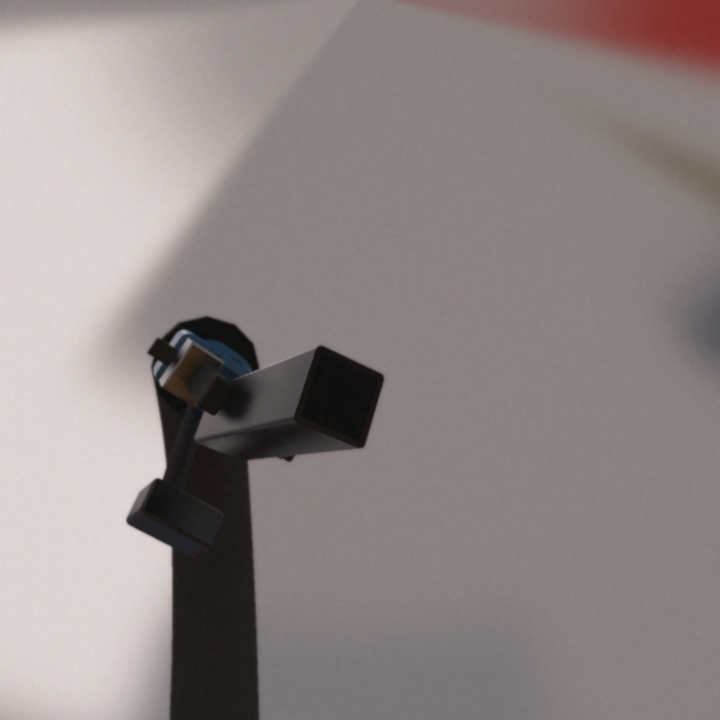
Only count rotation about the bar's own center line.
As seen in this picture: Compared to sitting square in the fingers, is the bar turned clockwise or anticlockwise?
anticlockwise
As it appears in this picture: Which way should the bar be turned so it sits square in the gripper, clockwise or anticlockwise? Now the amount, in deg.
clockwise, 10°
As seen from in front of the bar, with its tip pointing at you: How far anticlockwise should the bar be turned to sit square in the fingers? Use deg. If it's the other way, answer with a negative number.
-10
